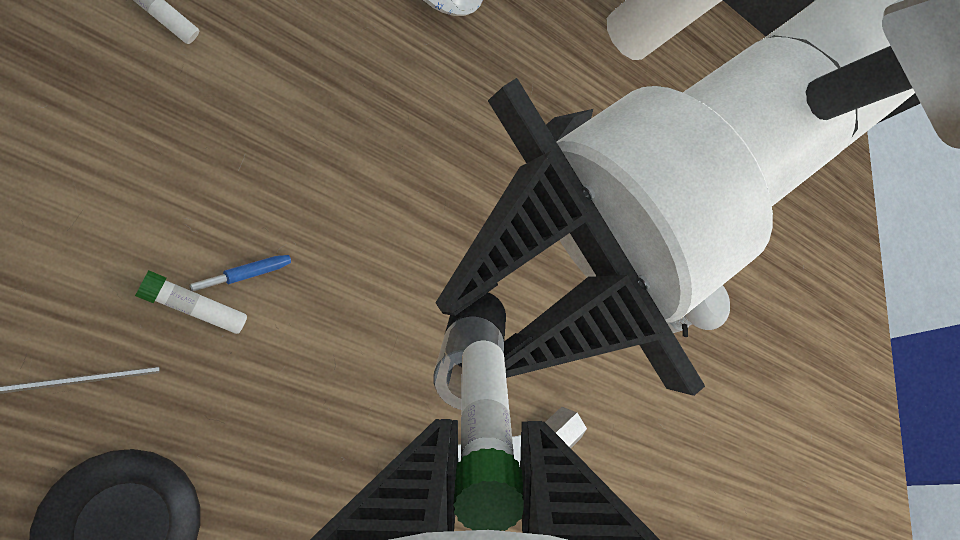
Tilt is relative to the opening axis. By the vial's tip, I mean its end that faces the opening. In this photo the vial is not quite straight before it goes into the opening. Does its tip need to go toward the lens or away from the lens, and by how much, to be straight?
Away from the lens, 7°
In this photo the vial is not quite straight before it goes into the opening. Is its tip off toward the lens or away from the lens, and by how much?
Toward the lens, 7°
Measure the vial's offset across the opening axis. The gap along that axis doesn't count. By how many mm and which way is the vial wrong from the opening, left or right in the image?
3.0 mm right
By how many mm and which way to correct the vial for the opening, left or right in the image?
3.0 mm left
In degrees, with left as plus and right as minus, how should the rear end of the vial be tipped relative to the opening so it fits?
+6°
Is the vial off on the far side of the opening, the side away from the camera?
No
